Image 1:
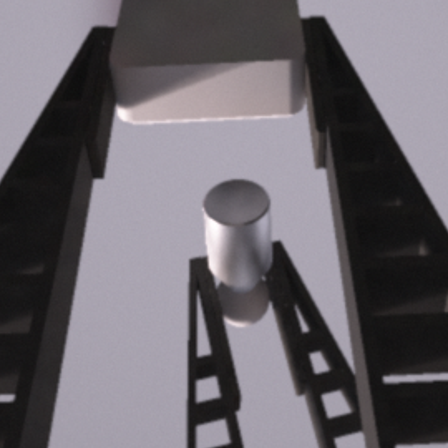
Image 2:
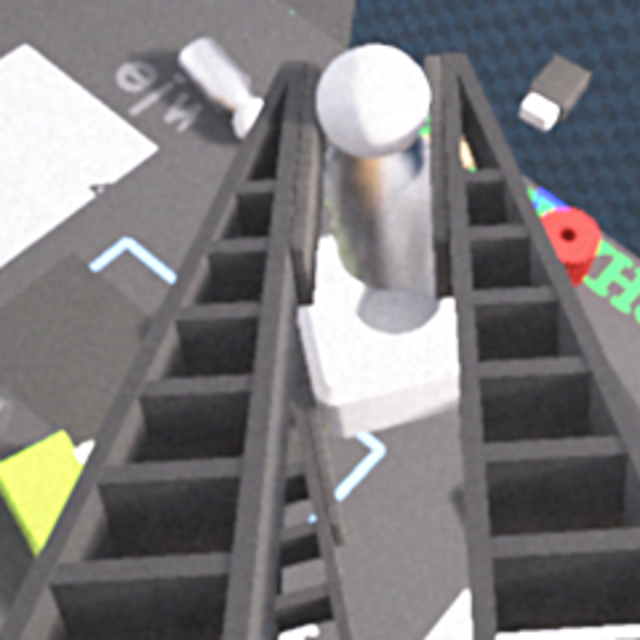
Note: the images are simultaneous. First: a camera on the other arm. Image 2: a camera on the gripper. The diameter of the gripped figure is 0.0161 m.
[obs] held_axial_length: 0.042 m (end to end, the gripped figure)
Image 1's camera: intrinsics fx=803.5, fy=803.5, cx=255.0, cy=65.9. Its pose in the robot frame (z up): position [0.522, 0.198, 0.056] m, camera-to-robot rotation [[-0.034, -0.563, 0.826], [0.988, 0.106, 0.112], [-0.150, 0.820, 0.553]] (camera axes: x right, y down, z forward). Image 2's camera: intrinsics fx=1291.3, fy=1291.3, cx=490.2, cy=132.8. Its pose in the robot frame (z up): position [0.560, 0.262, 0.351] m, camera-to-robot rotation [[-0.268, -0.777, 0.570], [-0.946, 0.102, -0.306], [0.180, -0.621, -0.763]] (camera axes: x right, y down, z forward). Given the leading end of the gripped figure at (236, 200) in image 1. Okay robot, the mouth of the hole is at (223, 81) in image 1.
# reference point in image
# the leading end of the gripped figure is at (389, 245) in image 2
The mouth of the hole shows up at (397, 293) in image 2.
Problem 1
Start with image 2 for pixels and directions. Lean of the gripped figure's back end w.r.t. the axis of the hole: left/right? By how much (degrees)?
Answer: 0.0 degrees
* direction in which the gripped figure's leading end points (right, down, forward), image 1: [-0.03, -0.82, -0.57]
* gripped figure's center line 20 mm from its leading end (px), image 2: (380, 169)
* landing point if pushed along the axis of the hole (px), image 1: (230, 102)
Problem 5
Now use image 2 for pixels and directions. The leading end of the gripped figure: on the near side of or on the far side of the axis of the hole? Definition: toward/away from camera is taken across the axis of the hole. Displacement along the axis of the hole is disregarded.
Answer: near side
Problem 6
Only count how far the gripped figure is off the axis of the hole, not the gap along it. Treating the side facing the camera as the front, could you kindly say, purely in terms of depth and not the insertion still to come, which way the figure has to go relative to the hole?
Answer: Toward the back
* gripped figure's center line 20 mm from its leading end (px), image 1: (240, 258)
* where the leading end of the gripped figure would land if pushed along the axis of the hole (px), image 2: (399, 335)
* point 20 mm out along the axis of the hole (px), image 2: (390, 232)
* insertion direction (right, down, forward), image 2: [0.00, 0.59, 0.81]
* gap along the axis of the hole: 29.3 mm
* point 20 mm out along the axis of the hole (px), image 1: (228, 149)
